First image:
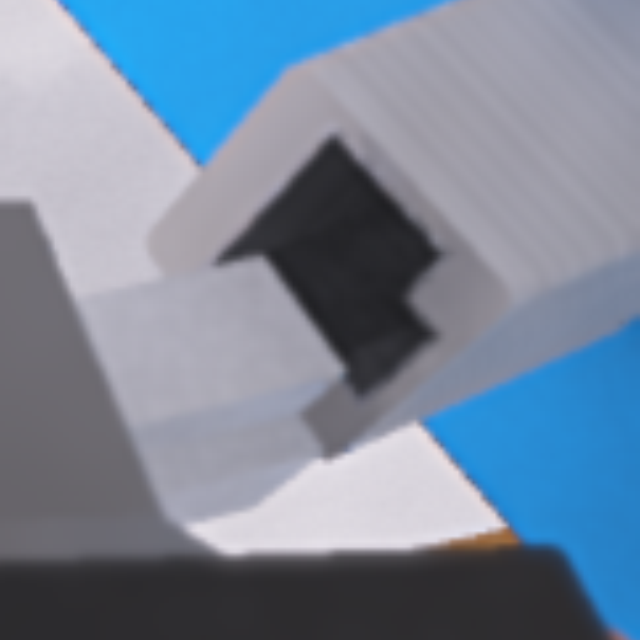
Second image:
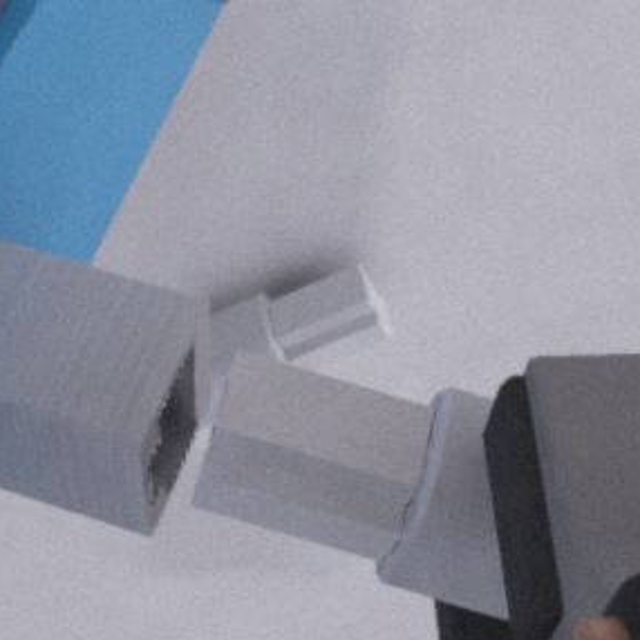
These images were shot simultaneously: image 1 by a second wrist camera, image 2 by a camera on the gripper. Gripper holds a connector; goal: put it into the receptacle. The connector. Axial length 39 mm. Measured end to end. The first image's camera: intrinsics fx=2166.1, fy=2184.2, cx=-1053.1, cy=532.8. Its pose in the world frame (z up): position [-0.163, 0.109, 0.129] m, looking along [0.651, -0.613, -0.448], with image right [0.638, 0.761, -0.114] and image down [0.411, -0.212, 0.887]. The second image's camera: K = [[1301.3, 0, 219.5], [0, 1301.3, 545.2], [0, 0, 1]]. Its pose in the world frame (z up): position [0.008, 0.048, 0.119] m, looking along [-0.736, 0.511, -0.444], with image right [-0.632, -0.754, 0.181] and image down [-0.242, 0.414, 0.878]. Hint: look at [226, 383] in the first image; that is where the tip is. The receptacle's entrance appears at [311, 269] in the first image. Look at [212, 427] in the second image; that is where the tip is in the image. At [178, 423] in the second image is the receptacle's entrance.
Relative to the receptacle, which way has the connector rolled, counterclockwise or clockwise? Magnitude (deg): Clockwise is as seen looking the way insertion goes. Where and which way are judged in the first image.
0°
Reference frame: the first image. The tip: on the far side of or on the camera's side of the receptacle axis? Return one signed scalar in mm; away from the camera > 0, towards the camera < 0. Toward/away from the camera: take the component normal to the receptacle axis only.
+4
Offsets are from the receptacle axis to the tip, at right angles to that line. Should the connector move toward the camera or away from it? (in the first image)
toward
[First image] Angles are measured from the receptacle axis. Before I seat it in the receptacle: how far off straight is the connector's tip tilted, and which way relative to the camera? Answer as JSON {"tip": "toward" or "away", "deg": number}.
{"tip": "away", "deg": 7}
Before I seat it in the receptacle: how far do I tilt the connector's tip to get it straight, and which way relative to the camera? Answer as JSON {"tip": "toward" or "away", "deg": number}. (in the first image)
{"tip": "toward", "deg": 7}
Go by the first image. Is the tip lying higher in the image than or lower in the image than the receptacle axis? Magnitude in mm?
Lower, 3 mm
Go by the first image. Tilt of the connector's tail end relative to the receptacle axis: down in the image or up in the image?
Up
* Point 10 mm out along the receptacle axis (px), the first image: [137, 344]
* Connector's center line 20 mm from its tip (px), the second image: [472, 504]
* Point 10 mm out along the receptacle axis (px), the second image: [300, 461]
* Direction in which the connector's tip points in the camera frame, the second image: [-0.96, -0.28, -0.02]
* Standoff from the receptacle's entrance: 4 mm
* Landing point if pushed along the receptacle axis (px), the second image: [166, 412]
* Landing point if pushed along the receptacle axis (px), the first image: [287, 356]
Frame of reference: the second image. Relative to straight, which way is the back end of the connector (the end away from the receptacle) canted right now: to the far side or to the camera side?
Far side
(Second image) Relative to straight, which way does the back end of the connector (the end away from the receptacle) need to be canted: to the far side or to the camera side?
Camera side
